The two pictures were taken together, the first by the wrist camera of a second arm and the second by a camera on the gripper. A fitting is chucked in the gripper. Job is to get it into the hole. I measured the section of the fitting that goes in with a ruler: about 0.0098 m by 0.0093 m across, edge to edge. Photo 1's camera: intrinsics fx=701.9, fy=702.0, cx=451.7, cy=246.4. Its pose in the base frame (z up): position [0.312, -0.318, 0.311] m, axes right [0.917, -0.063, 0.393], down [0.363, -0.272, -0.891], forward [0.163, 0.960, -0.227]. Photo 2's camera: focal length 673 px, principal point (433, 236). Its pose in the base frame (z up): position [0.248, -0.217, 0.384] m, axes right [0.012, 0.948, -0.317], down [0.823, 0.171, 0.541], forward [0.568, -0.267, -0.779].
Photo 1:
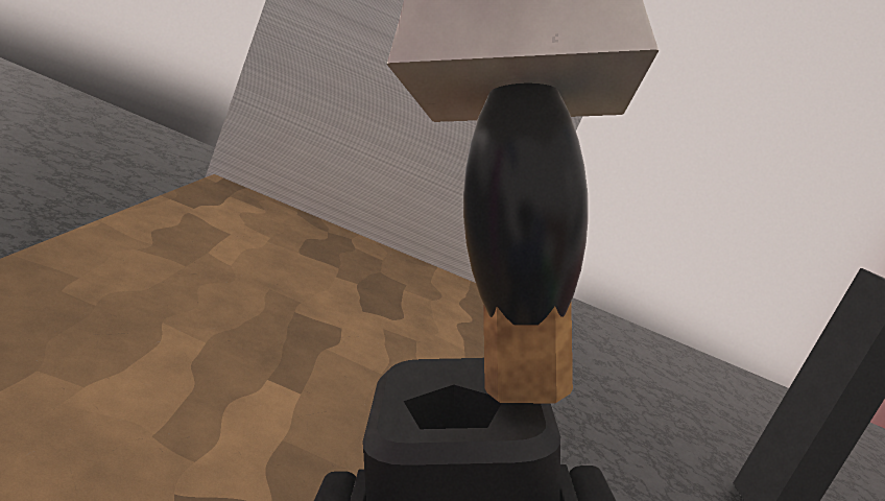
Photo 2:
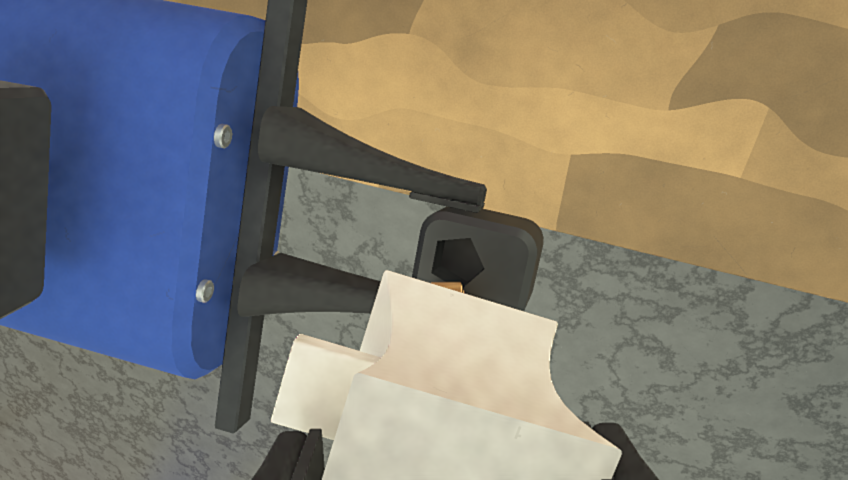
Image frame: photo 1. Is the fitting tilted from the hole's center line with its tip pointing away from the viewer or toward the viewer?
toward

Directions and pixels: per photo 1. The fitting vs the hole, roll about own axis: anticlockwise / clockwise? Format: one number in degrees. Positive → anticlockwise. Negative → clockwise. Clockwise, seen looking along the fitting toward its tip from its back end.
-7

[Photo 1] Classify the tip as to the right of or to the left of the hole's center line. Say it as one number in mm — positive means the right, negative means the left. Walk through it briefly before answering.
Tip at (528, 395), hole at (453, 407)
Gap along the axis ≈ 1.4 mm
Pushed straight in, it lands at (528, 407)
Its miss has a component of 74.4 px to the right
Scale that way ≈ 9.09 px/mm
Offset = 74.4 / 9.09 = 8.2 mm
=> +8.2
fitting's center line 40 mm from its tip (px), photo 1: (522, 32)
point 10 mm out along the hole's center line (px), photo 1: (451, 321)
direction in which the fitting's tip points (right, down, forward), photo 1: [0.01, 1.00, -0.02]
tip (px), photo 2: (445, 300)
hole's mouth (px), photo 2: (456, 262)
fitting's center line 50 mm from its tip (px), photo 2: (449, 418)
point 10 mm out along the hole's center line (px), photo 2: (445, 272)
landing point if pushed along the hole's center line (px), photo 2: (447, 299)

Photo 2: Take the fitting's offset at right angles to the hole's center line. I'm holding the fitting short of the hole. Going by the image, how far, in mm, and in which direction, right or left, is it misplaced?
1.9 mm, left

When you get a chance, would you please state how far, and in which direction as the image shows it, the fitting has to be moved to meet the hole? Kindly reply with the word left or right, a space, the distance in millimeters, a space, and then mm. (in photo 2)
right 1.9 mm
